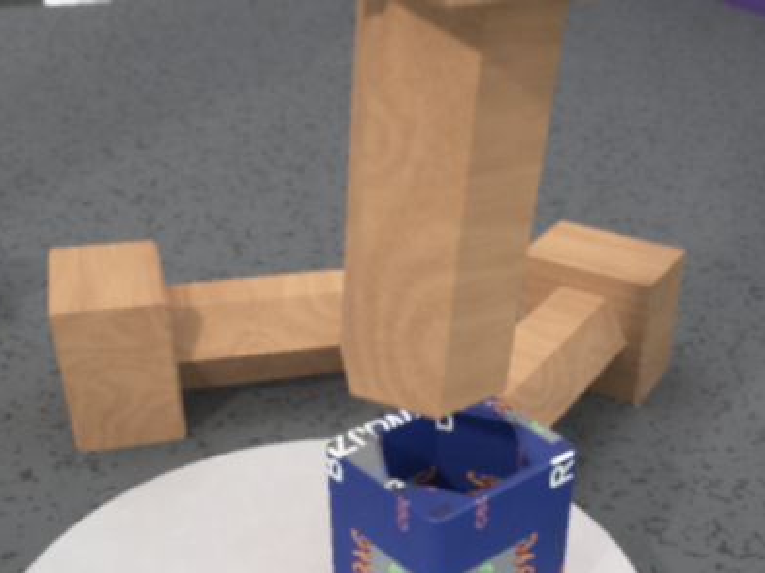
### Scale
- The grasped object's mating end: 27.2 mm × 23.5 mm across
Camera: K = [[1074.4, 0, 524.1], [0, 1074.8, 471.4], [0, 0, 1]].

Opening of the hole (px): (452, 445)
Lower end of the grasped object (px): (420, 375)
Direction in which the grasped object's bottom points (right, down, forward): [-0.15, 0.80, 0.58]
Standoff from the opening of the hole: 16.9 mm
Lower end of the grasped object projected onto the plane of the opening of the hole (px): (420, 465)
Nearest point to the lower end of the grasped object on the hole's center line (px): (455, 356)
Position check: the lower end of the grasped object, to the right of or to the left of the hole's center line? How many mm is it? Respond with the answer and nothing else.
Left, 5.3 mm
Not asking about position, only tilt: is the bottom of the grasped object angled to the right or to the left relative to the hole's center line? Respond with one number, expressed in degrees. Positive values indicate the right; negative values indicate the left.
-5
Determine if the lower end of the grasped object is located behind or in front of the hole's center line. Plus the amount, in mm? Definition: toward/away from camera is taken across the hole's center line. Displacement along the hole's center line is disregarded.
In front, 6.2 mm
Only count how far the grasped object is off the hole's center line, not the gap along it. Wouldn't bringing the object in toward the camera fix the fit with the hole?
No
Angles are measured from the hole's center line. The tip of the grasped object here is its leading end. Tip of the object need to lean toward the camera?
Yes
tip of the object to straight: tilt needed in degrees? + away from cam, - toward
-2°
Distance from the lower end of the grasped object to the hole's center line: 8.2 mm
